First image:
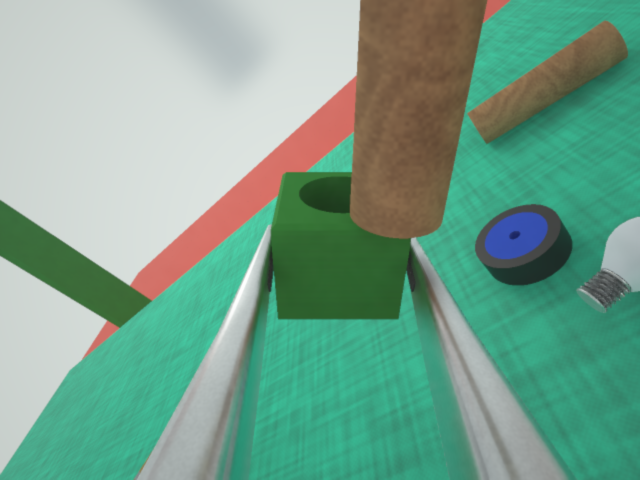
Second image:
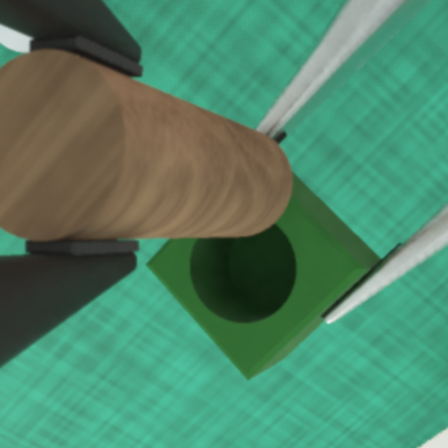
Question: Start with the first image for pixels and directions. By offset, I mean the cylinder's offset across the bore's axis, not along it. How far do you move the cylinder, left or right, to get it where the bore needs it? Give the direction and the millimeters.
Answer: 20.1 mm left
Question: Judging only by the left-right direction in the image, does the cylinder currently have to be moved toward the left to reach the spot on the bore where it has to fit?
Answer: Yes
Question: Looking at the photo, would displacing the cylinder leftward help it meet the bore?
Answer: Yes
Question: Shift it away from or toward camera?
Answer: Away
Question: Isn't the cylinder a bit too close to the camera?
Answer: Yes
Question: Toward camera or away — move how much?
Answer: 14.4 mm away from the camera.
